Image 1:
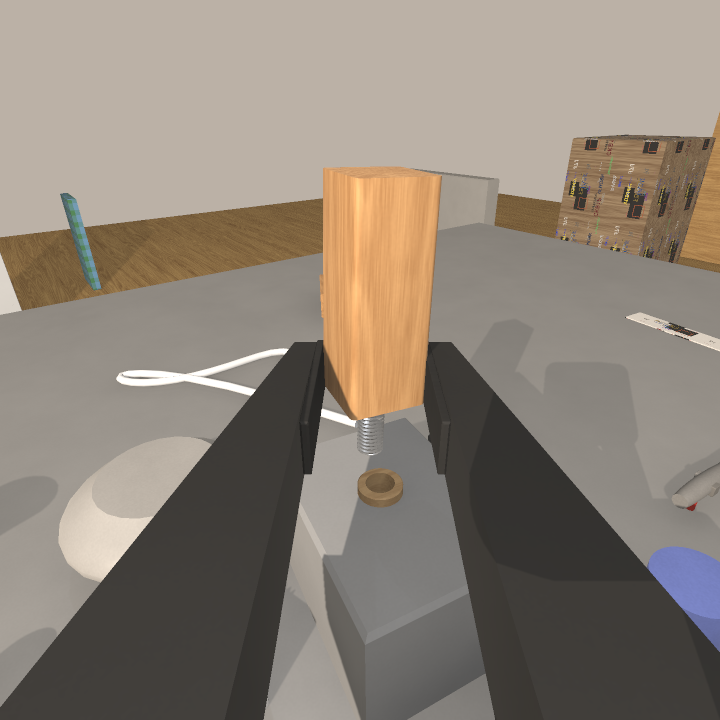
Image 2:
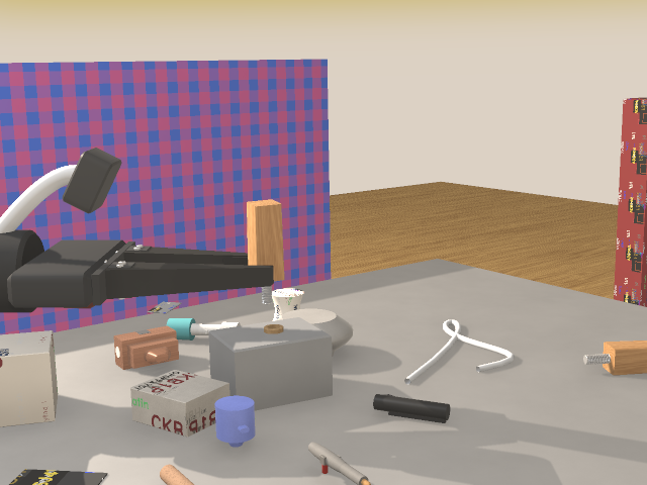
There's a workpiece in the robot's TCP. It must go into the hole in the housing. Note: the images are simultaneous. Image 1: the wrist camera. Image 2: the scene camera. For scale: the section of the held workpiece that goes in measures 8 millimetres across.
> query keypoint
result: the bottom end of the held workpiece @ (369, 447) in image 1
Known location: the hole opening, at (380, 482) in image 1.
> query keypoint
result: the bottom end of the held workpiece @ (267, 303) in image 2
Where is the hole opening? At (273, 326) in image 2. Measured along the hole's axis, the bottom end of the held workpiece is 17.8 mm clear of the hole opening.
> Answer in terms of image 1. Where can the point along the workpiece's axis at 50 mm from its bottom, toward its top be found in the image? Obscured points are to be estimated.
(376, 288)
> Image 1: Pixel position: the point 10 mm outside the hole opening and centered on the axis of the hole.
(380, 458)
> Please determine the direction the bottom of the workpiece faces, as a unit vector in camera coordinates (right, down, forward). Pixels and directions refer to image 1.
[-0.03, 0.88, 0.47]
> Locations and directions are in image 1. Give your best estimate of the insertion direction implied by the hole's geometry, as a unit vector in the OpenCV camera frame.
[0.01, 0.88, 0.47]
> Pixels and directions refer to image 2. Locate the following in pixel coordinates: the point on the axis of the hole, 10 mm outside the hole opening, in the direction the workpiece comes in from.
(273, 314)
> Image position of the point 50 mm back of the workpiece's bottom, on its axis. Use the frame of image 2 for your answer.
(265, 238)
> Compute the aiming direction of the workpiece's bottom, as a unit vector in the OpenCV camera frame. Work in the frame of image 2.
[0.02, 0.97, 0.23]
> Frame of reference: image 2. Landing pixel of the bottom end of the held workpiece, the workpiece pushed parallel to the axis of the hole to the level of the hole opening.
(267, 325)
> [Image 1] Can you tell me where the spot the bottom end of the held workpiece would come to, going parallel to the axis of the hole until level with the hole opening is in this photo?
(370, 492)
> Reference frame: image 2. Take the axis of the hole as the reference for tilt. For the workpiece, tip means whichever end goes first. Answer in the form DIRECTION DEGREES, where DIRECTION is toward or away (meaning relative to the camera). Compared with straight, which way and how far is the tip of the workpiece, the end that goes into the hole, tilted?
away 2
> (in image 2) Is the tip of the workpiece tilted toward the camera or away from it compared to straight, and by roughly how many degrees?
Away from the camera, 2°
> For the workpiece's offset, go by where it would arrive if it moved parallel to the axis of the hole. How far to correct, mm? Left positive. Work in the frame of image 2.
-4 mm
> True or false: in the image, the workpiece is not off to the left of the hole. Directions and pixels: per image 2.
False
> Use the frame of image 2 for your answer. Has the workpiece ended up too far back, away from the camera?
Yes
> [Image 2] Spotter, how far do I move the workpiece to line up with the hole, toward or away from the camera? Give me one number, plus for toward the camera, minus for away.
+4 mm
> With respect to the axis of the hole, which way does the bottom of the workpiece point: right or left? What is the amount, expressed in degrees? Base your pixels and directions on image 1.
left, 2°
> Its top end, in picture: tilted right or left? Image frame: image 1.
right
